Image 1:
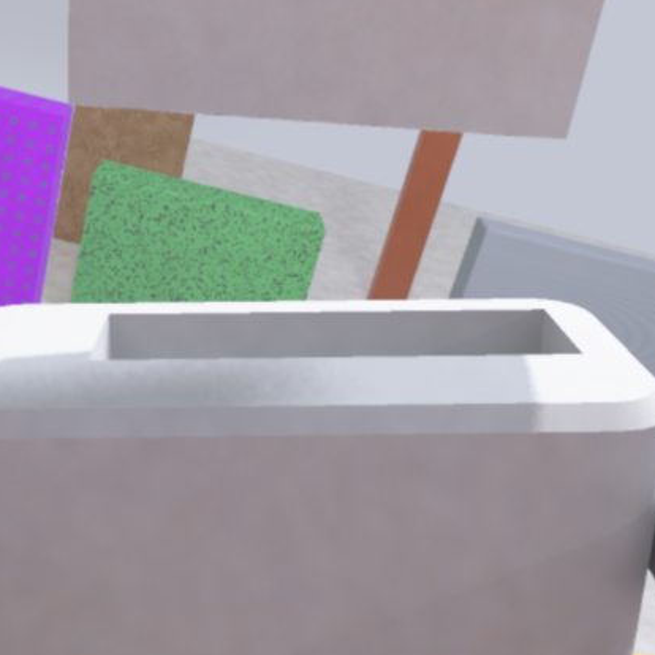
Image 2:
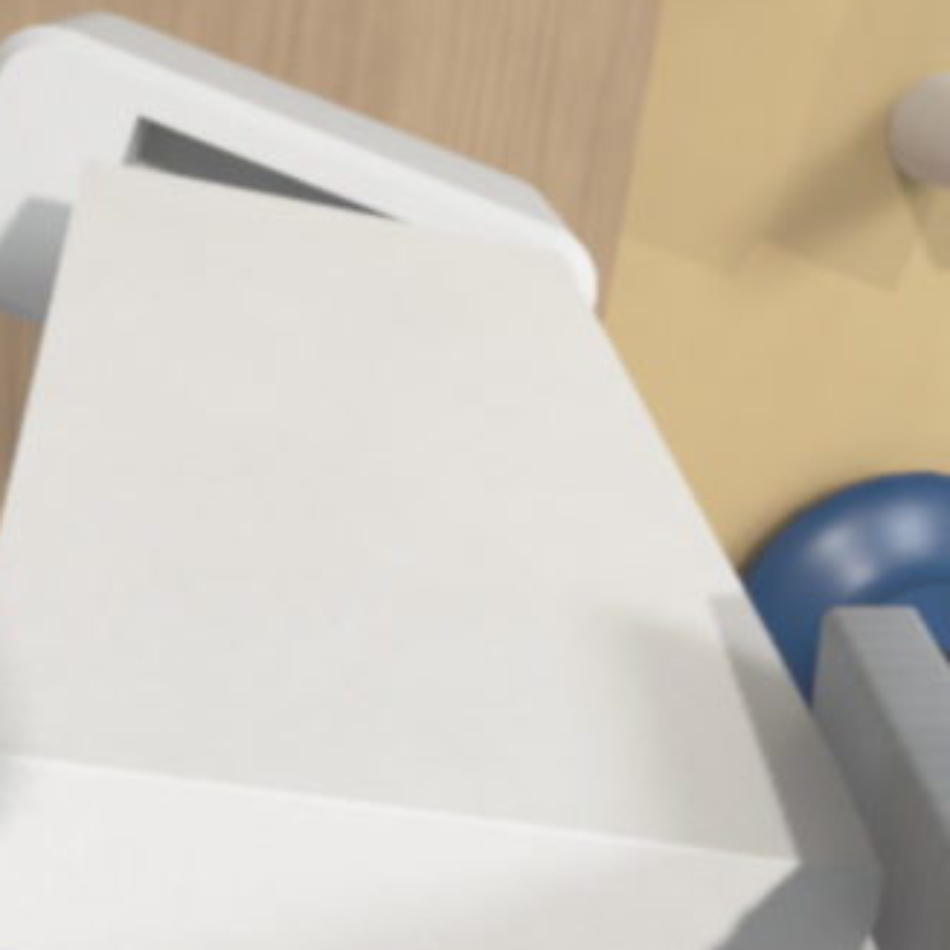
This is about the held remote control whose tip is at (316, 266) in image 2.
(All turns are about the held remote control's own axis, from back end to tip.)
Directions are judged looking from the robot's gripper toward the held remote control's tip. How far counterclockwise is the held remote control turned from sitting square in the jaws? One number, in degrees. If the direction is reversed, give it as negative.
-14
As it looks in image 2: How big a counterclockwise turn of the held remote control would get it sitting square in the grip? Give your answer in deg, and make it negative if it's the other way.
14
